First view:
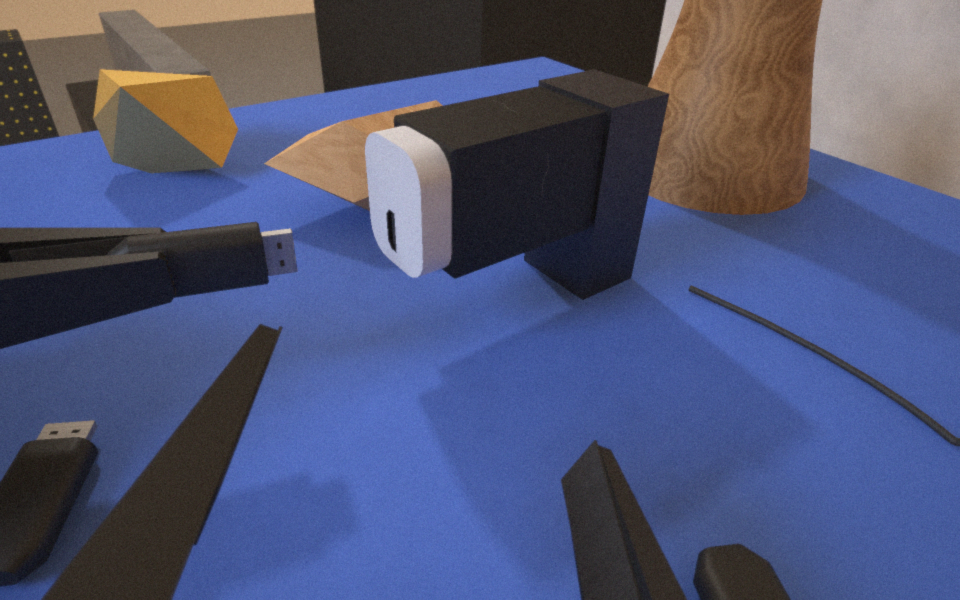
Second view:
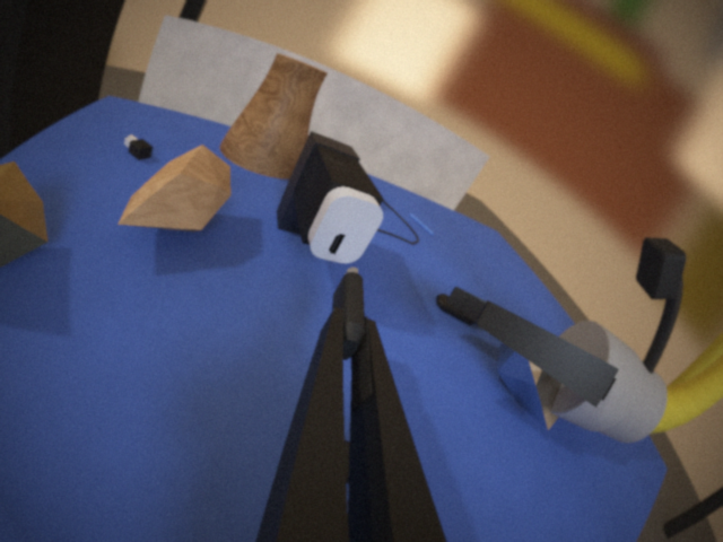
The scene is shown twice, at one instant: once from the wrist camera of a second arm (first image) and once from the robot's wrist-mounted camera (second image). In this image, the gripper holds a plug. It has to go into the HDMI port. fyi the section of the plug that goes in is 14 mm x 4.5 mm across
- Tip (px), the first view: (294, 249)
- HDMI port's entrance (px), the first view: (391, 230)
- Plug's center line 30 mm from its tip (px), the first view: (189, 262)
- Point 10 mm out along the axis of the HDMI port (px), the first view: (364, 238)
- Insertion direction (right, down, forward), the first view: [0.80, -0.33, 0.49]
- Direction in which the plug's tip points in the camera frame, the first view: [0.94, -0.16, 0.31]
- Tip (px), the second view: (348, 277)
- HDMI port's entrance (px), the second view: (336, 243)
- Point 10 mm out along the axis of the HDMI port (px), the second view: (339, 254)
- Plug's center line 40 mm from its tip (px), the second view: (347, 332)
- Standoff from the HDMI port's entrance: 33 mm
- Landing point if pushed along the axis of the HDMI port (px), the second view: (335, 239)
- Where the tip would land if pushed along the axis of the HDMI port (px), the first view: (388, 220)

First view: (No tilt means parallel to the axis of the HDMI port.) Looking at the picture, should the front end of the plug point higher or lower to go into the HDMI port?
higher

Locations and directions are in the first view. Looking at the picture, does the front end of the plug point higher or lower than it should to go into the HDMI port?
lower

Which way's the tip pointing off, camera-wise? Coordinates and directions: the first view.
Toward the camera.

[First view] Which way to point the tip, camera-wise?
Away from the camera.
